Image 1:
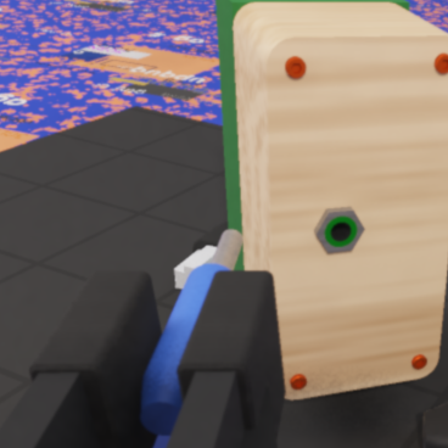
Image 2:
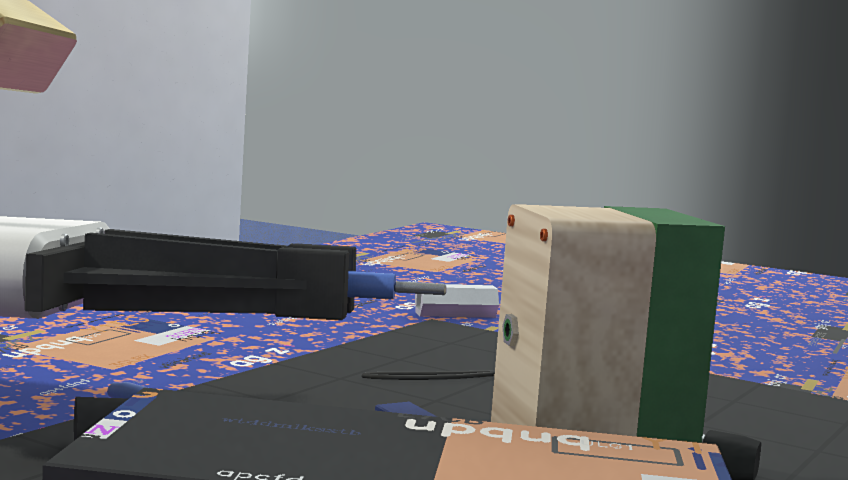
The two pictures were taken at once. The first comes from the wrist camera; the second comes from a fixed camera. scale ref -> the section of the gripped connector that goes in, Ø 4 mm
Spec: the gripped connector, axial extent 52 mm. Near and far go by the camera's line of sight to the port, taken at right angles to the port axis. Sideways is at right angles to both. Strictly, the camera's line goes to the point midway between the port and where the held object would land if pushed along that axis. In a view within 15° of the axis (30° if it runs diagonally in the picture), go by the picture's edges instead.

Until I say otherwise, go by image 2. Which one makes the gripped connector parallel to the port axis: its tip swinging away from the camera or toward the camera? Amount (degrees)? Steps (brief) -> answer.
If it were straight, the gripped connector would be seen about 74° from end-on
It's seen about 94° from end-on
Its rear end leans 94 - 74 = 20° away from the camera, so its tip points toward the camera
=> away, 20°
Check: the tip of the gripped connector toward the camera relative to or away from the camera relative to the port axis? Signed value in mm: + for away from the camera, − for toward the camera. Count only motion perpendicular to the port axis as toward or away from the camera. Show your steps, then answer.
Image 2: tip at [446, 289], port at [507, 329]
Image 1: tip at [232, 237], port at [340, 231]
Let g be the gap along the axis, d the offset away from image 2's camera, and s the offset downward in image 2
s ≈ -13.2 mm
In image 2 it looks 21.2 mm out along the axis: 0.94 g + 0.33 d + 0.01 s = 21.2
In image 1 it looks -17.2 mm across the axis (right is positive): -0.94 d - 0.35 s = -17.2
Solving: g = 14.5 mm, d = 23.2 mm
=> 23.2
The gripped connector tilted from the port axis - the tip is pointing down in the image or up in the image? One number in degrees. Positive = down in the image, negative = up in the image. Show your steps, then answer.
Tip at [446, 289]
30 mm back along its center line: [360, 284]
If it were straight, that would be at [361, 287]
The difference has a component of 3.6 px up in the image
At about 2.92 px/mm, that's 3.6 / 2.92 = 1.2 mm
Its rear end leans asin(1.2 / 30) = 2° that way, so its tip points down in the image
=> 2
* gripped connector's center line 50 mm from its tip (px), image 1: [167, 407]
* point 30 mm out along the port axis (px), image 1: [387, 298]
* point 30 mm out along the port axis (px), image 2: [419, 328]
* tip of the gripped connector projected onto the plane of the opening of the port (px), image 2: [485, 290]
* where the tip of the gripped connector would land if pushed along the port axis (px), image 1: [219, 207]
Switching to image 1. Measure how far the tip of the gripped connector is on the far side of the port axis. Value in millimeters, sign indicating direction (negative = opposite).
-18.4
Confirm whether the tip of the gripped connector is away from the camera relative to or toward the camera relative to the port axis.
toward
